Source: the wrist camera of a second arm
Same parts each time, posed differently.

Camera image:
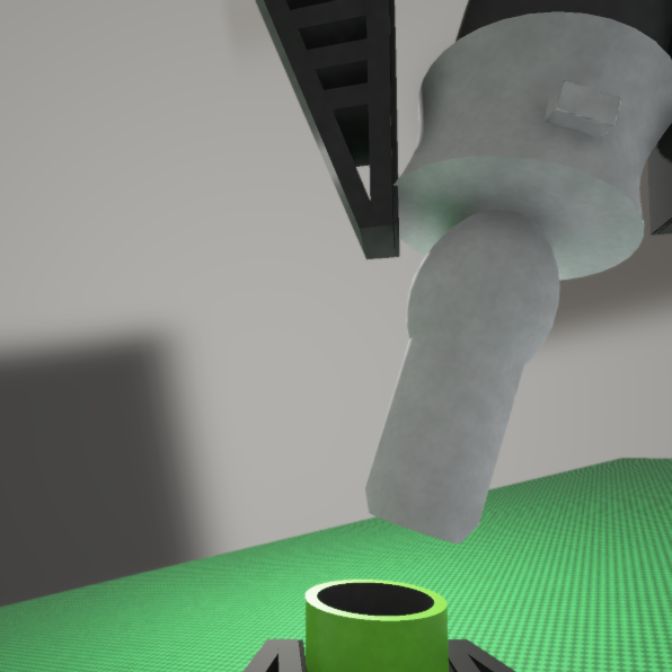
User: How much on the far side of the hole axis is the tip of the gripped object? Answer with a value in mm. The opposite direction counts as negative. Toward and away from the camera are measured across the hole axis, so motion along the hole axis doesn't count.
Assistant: -0.1
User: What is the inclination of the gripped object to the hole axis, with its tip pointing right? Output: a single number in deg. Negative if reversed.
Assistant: -17
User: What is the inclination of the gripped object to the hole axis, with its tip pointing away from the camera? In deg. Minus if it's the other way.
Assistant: -5
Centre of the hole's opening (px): (374, 597)

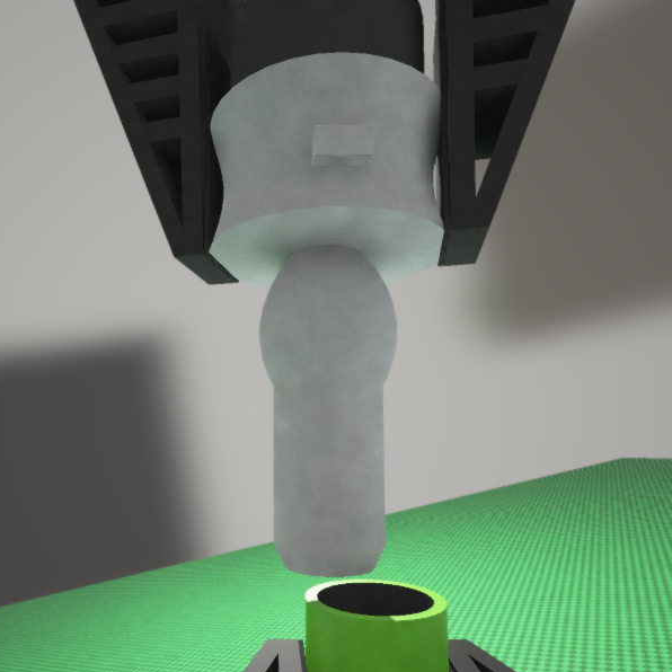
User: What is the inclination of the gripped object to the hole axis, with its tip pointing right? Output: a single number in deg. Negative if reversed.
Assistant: 0
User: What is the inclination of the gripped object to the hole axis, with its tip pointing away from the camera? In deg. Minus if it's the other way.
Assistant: 0
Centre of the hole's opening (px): (374, 597)

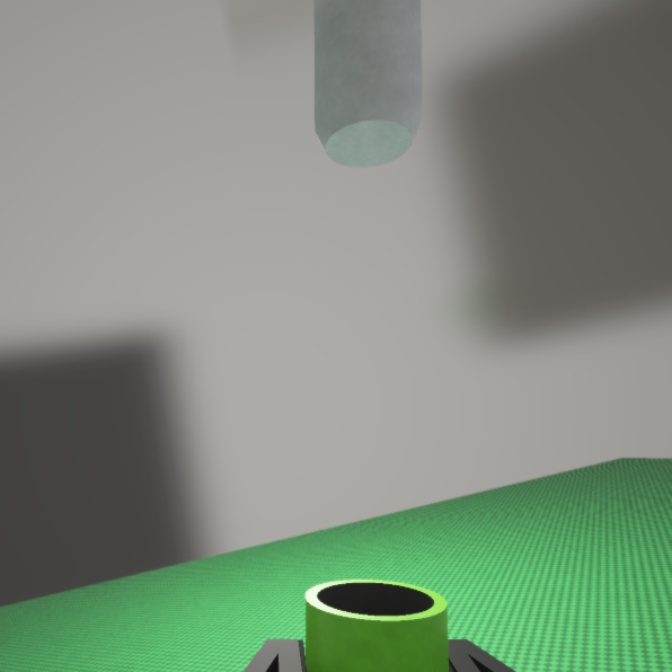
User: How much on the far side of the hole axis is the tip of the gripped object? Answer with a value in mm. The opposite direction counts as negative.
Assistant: 0.0
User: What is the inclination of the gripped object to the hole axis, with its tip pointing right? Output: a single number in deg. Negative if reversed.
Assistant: 0
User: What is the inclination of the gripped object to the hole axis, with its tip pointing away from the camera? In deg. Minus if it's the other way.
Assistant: 0
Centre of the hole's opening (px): (374, 597)

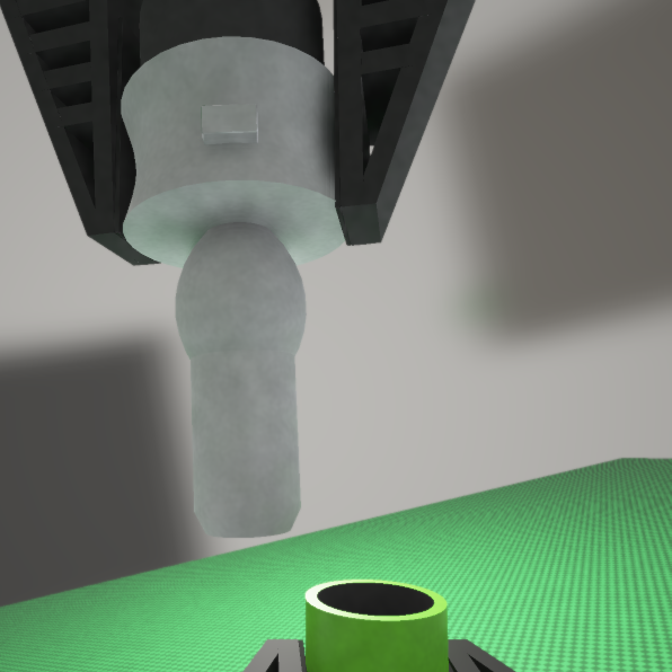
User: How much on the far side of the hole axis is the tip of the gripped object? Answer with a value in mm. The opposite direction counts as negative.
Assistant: 1.7
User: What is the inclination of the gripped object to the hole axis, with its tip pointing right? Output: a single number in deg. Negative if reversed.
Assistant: 2
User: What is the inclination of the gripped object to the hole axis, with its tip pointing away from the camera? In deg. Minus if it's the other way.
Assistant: 0
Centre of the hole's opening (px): (374, 597)

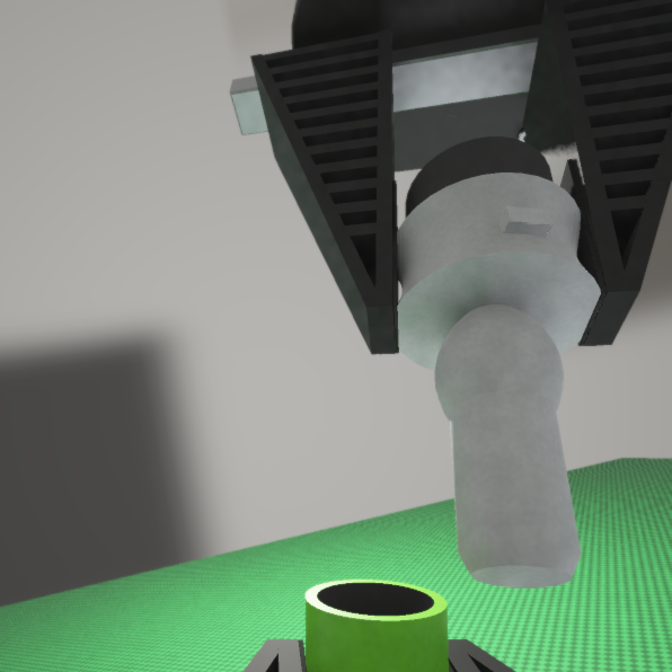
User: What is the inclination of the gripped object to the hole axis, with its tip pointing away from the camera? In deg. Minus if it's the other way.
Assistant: -27
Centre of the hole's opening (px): (374, 597)

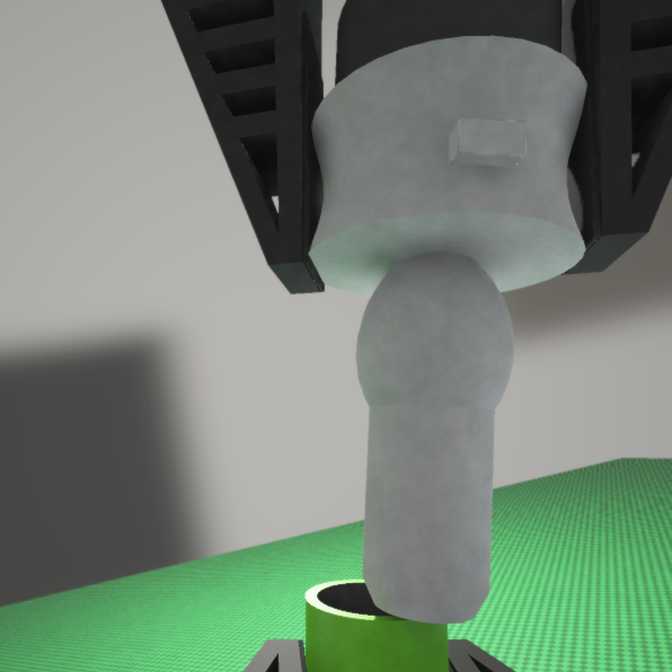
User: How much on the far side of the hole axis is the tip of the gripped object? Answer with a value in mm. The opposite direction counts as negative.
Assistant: -3.6
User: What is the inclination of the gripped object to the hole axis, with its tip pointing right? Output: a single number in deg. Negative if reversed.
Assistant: -3
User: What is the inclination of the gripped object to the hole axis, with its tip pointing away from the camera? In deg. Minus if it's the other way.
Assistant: 0
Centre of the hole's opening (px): (374, 597)
